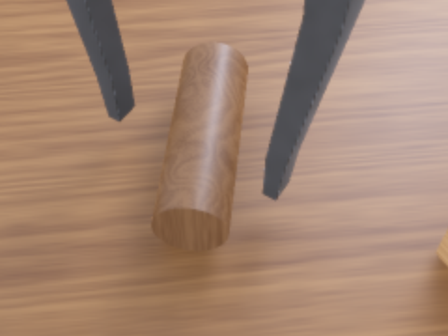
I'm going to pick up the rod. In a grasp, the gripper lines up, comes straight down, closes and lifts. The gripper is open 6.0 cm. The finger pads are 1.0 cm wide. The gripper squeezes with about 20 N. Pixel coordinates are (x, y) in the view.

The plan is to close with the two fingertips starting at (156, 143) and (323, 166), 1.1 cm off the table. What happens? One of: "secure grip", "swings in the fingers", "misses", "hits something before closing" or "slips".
secure grip
